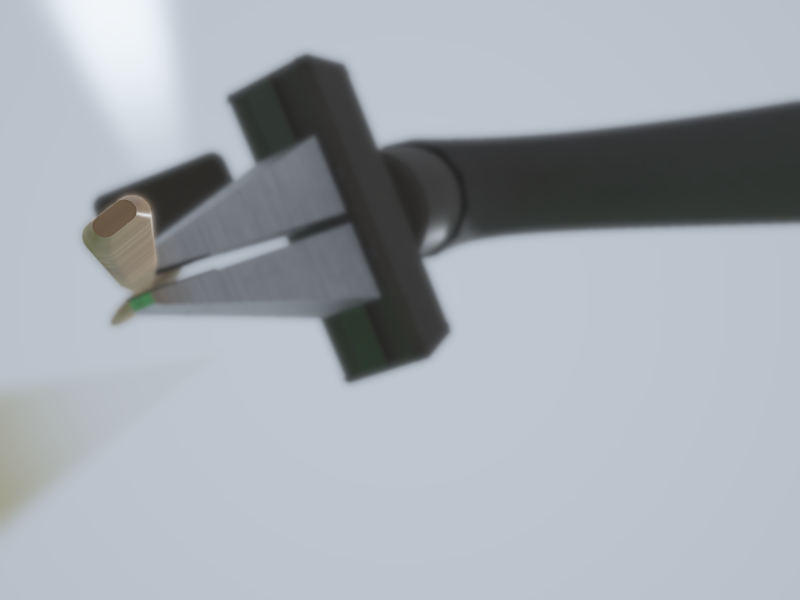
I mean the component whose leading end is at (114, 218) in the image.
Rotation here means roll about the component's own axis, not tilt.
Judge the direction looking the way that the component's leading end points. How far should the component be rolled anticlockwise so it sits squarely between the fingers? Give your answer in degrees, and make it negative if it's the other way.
19
